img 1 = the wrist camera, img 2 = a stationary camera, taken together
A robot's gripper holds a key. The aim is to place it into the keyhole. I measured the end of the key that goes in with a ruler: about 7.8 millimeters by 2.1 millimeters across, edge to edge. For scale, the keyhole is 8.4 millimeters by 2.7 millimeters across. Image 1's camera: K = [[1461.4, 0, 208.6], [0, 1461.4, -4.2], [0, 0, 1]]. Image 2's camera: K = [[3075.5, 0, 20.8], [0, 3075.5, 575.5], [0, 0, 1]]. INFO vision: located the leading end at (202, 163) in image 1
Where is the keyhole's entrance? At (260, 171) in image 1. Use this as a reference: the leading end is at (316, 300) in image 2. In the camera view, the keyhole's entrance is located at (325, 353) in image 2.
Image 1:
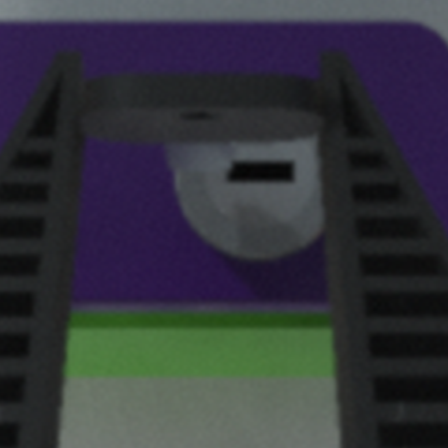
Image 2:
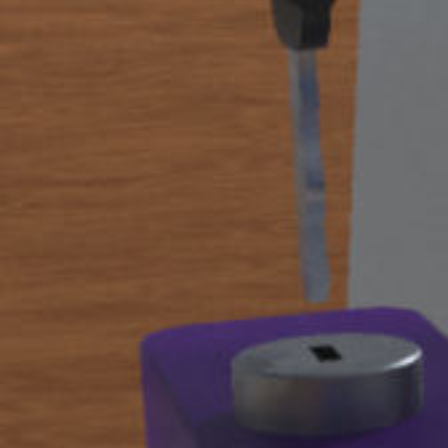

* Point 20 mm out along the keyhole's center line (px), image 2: (315, 173)
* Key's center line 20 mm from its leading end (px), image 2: (306, 121)
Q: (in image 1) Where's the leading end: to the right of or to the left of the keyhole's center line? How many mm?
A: 7.0 mm left
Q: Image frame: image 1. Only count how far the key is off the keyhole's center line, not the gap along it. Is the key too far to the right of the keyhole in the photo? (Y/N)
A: N
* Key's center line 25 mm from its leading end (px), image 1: (201, 133)
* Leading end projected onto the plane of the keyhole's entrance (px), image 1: (202, 167)
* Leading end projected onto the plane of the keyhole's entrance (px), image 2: (318, 340)
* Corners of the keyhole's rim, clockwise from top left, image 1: (225, 160), (294, 160), (294, 182), (225, 182)
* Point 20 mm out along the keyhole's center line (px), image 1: (266, 149)
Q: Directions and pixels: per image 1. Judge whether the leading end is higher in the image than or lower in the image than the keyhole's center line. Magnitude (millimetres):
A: 0.4 mm higher
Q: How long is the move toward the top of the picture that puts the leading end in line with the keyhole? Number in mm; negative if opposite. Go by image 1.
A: -0.4
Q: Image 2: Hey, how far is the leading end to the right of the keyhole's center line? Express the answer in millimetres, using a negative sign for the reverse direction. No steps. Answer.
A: -0.7
